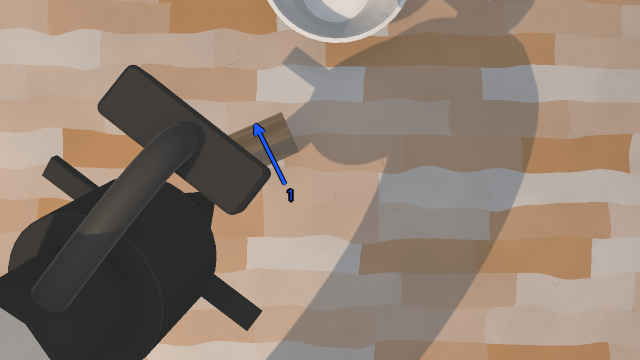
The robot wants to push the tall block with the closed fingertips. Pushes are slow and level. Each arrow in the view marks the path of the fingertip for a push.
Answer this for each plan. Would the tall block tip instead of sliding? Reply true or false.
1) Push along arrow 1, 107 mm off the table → true
